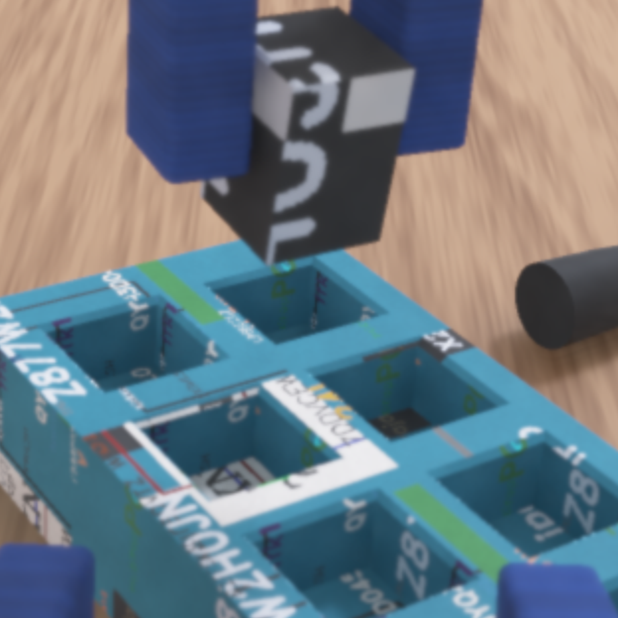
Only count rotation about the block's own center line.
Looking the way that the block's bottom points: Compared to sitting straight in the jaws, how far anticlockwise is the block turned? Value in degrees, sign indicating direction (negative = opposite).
8
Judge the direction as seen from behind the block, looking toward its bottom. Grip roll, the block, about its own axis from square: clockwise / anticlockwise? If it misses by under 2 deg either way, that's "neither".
anticlockwise
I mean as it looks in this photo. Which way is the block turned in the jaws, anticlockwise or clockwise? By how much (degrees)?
anticlockwise, 8 deg
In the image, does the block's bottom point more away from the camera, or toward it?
away
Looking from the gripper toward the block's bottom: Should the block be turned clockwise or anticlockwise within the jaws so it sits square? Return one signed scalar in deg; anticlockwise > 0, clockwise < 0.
-8
